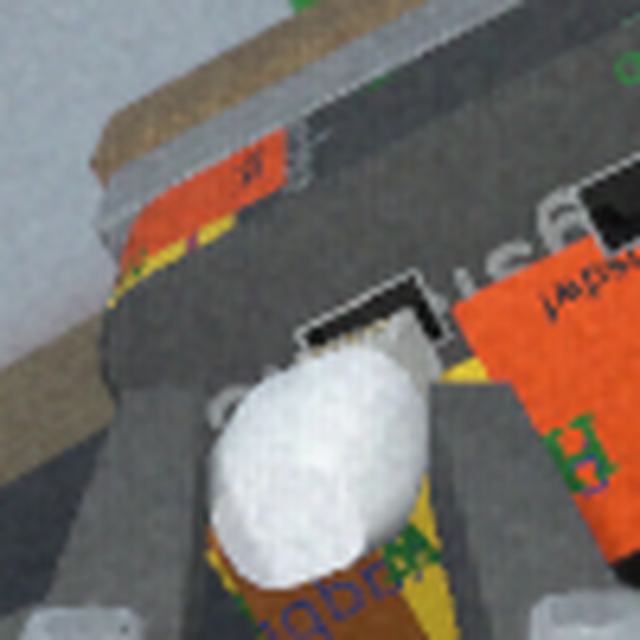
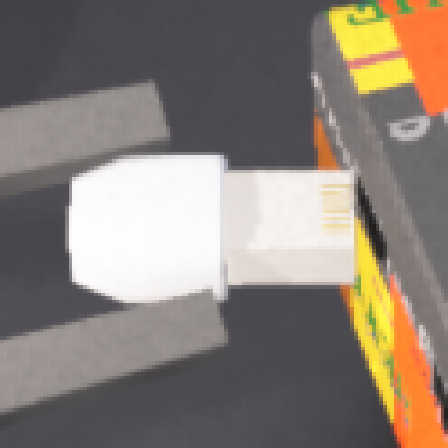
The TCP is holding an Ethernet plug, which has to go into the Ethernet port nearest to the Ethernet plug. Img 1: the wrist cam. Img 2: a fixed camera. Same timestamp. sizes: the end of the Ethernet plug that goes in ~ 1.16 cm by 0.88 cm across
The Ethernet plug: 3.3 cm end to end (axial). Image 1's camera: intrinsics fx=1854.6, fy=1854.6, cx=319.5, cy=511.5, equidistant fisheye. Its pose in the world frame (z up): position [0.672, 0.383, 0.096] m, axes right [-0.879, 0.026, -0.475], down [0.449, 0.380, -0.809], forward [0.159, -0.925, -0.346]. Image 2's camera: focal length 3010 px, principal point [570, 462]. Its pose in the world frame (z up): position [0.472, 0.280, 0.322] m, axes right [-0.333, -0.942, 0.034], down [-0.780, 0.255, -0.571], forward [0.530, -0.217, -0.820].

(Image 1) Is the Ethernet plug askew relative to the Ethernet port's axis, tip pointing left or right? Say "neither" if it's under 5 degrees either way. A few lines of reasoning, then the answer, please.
Tip at [373, 360]
30 mm back along its center line: [296, 511]
If it were straight, that would be at [393, 478]
The difference has a component of 102.5 px left
At about 12.9 px/mm, that's 102.5 / 12.9 = 7.9 mm
Its rear end leans asin(7.9 / 30) = 15° that way, so its tip points right
So: right
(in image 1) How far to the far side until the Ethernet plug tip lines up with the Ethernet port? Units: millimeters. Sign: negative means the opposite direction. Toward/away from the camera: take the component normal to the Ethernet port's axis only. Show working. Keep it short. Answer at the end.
Image 1: tip at [373, 360], Ethernet port at [374, 335]
Image 2: tip at [355, 226], Ethernet port at [371, 221]
Let g be the gap along the axis, d the offset away from image 1's camera, and s the offset to the right in image 1
s ≈ -0.5 mm
In image 1 it looks 2.3 mm out along the axis: 0.29 g + 0.96 d = 2.3
In image 2 it looks 2.0 mm out along the axis: 0.98 g + 0.16 d - 0.06 s = 2.0
Solving: g = 1.7 mm, d = 1.9 mm
So: -1.9
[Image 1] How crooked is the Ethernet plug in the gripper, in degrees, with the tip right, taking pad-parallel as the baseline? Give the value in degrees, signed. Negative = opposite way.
15
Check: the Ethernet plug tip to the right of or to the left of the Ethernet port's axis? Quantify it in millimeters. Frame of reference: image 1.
left, 0.5 mm
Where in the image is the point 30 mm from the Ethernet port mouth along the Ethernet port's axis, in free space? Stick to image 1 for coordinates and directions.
[394, 447]
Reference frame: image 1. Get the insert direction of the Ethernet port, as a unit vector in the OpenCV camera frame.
[-0.03, -0.38, 0.92]
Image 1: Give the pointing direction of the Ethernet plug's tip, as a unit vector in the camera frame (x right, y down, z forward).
[0.22, -0.46, 0.86]
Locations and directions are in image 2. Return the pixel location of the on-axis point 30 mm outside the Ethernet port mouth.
[121, 283]
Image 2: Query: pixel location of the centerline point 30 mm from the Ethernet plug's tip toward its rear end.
[97, 229]
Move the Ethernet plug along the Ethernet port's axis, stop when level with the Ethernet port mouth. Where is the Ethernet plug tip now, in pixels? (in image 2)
[369, 223]
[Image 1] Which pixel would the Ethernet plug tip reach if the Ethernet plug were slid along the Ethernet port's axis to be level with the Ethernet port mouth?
[372, 354]
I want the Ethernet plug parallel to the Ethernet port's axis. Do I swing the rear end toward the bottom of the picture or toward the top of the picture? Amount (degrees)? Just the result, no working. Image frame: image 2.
down, 13 degrees
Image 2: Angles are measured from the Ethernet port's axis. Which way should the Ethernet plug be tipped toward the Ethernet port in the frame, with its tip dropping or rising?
rising
